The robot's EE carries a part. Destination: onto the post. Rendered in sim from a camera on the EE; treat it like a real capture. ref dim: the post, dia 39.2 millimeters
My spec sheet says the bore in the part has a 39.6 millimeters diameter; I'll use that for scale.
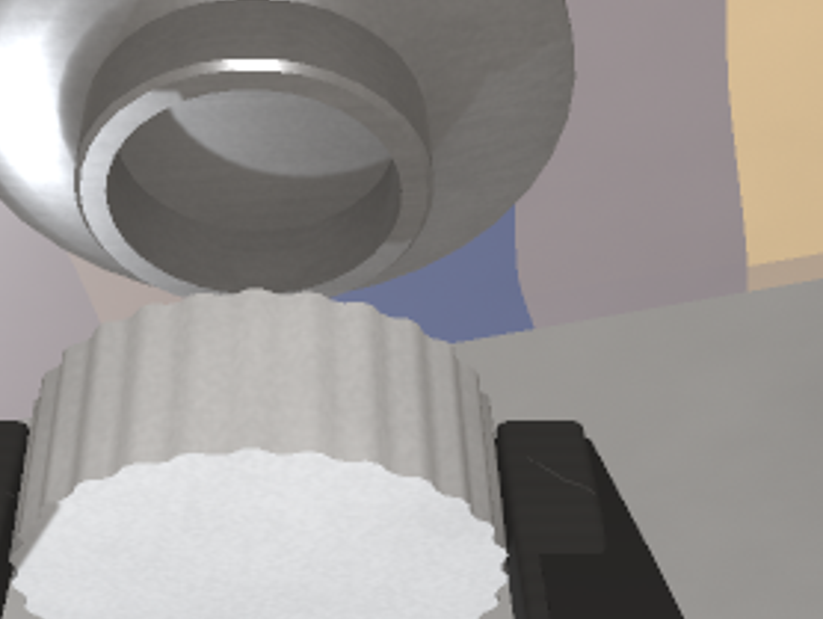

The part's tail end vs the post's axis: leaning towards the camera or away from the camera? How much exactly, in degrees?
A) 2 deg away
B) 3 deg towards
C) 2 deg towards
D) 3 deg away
A

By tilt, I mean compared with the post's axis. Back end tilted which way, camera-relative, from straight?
Away from the camera.

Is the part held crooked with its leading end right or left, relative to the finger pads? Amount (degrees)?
1 deg left

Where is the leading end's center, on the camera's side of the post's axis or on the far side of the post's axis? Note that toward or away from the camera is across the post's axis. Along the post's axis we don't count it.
far side

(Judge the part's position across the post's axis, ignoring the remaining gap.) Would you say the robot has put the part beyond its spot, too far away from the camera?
Yes

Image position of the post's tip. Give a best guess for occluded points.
(254, 199)

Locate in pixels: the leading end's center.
(263, 430)

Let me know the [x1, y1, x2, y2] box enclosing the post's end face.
[80, 69, 426, 309]

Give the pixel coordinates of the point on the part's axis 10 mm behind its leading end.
(261, 521)

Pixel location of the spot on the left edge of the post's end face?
(80, 195)

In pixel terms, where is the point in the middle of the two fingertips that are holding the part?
(263, 446)

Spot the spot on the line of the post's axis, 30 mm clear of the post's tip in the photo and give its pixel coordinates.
(246, 434)

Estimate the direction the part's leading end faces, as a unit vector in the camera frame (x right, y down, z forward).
[-0.01, -0.72, 0.70]

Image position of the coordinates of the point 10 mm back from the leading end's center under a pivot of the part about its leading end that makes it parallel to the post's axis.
(261, 519)

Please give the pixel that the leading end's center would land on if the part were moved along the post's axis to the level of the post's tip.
(267, 245)

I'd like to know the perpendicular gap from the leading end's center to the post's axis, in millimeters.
7.6
